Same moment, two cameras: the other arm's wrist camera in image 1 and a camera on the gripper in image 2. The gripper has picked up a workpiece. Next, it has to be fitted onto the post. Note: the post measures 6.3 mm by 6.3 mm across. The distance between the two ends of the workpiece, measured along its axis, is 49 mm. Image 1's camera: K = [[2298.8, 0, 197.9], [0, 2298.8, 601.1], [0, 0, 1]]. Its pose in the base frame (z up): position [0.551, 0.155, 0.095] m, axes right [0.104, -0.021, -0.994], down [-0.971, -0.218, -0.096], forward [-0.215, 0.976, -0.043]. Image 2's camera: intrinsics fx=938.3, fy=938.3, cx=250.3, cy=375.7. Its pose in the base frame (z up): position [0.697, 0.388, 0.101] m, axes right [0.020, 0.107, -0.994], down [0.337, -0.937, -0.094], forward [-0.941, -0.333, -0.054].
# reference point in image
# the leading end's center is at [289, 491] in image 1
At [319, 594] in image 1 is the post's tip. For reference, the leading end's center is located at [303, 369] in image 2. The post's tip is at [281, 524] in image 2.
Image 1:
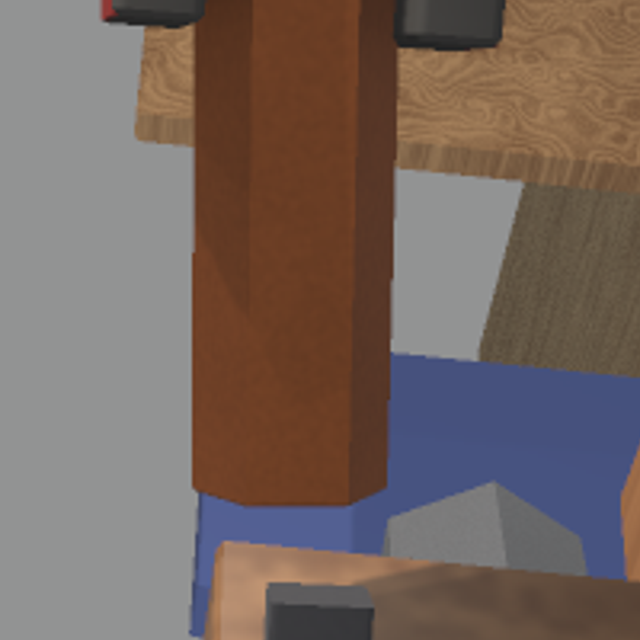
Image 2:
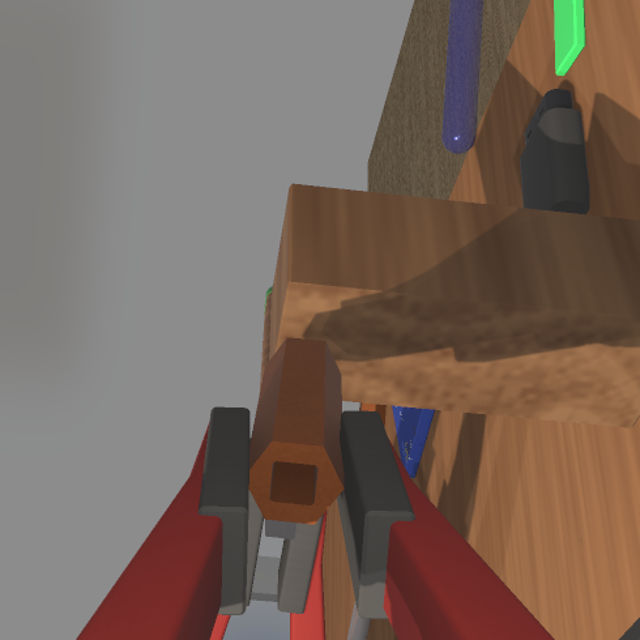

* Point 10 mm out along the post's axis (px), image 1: [330, 435]
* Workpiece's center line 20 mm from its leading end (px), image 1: [293, 228]
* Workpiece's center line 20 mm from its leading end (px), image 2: [299, 408]
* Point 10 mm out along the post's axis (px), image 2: [281, 548]
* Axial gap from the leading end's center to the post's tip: 0.5 mm
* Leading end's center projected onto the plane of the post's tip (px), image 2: [303, 369]
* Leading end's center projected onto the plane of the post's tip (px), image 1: [289, 497]
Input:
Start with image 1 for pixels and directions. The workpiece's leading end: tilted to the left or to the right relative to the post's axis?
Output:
Right
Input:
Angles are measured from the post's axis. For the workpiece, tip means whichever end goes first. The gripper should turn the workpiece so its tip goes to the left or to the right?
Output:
So the tip goes to the left.
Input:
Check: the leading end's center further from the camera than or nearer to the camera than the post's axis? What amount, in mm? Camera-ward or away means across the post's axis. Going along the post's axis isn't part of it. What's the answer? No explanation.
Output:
Further, 34.7 mm
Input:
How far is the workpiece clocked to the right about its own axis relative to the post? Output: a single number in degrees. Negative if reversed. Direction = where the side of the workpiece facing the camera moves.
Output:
2
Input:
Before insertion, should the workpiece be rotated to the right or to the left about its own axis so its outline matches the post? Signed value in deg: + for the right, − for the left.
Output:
-2
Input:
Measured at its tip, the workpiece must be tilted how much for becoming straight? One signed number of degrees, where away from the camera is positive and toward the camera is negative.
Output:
-2°
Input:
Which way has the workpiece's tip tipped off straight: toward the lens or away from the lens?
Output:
Away from the lens, by 2°.
